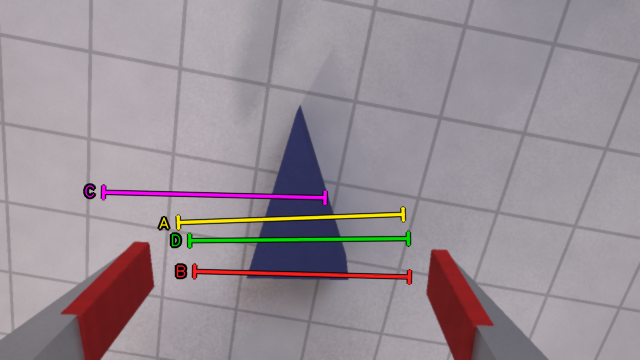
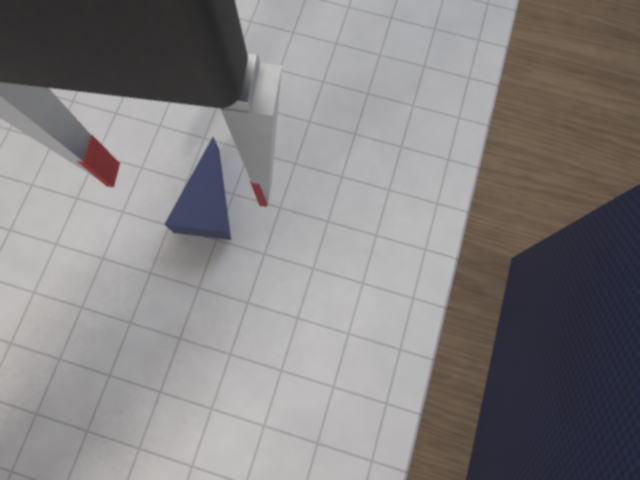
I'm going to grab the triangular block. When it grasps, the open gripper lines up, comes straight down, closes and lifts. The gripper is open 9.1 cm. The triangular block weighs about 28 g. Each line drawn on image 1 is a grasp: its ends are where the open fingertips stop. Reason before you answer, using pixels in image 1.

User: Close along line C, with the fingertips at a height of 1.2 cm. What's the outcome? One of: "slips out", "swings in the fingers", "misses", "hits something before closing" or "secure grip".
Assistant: Open fingertips: [103, 192] and [325, 197]
Way in: a finger hits the triangular block at [326, 225].
Answer: hits something before closing
